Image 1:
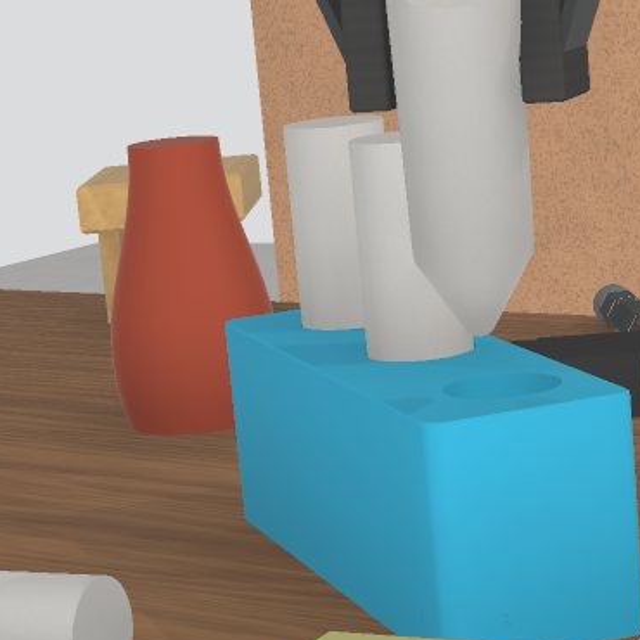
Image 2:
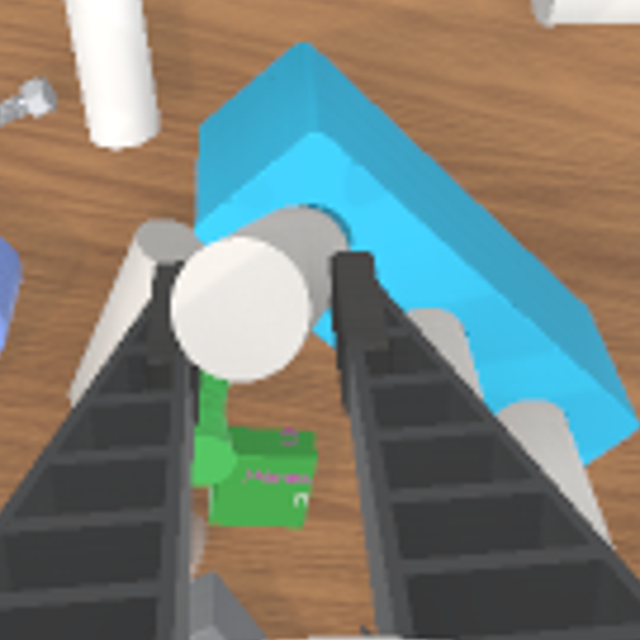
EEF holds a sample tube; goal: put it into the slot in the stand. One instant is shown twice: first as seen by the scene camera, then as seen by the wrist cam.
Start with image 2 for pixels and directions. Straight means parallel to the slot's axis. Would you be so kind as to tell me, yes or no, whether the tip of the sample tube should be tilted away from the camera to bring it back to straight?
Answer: No
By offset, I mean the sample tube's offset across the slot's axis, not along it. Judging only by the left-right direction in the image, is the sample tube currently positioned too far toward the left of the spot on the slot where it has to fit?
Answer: No
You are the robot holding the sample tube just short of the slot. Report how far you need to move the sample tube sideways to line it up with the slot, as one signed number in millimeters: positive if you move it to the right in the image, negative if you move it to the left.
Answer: -0.8 mm
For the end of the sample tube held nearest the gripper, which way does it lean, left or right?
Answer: left
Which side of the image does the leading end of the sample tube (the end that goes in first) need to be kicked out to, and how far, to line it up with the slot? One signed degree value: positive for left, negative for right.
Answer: 8.7°
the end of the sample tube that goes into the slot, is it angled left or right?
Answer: right
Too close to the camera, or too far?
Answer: Too close.
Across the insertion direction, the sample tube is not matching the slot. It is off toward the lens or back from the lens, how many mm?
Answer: Toward the lens, 7.7 mm.
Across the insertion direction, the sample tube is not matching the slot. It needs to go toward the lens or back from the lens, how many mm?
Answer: Back from the lens, 7.7 mm.
